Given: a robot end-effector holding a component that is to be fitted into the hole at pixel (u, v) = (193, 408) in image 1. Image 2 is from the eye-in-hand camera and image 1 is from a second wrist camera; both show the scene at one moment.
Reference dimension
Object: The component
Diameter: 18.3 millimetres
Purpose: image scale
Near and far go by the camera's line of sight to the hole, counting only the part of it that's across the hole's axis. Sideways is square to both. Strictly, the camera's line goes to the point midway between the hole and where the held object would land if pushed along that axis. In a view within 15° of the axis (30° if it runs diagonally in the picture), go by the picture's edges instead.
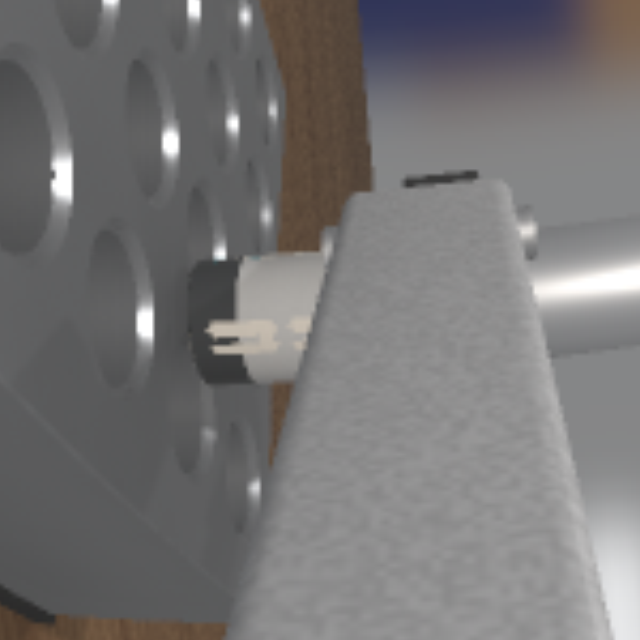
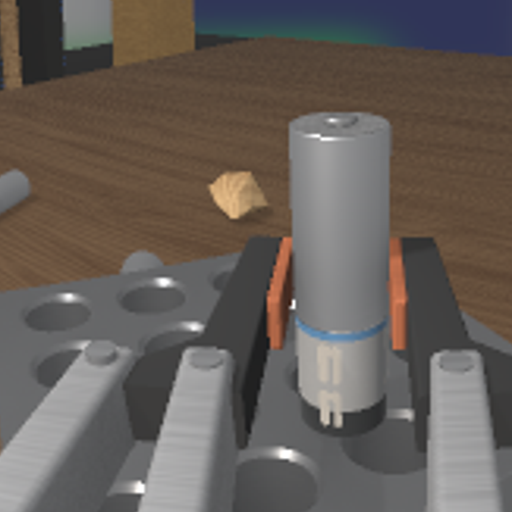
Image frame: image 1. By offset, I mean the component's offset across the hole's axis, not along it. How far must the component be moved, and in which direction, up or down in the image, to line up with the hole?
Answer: 12 mm down
